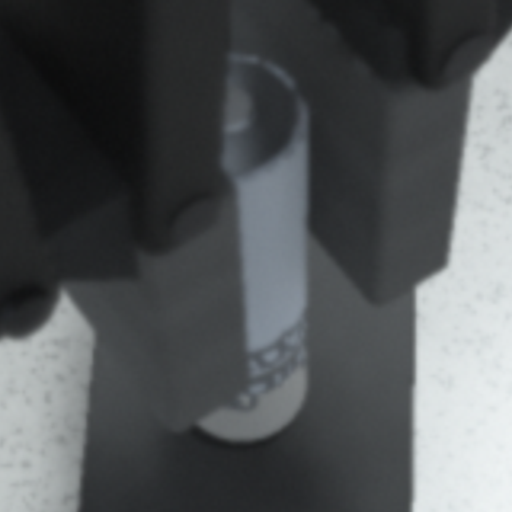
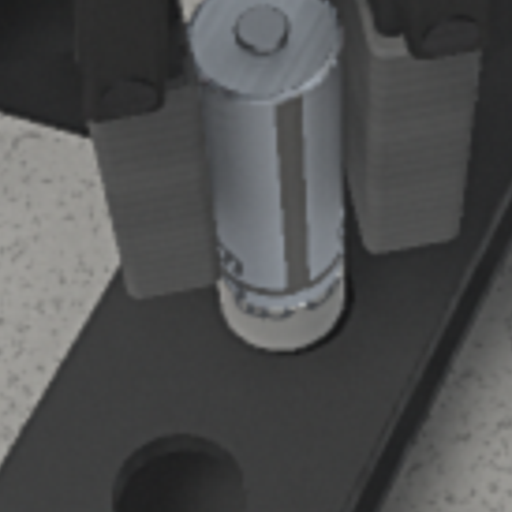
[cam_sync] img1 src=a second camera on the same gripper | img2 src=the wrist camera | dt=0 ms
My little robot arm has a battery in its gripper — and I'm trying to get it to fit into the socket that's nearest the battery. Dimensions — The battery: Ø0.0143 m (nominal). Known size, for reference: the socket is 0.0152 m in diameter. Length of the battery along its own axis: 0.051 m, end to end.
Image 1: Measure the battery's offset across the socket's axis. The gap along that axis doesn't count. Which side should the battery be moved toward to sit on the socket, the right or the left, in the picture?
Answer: left
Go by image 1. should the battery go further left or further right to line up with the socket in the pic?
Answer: further left
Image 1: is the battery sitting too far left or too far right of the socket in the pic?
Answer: too far right
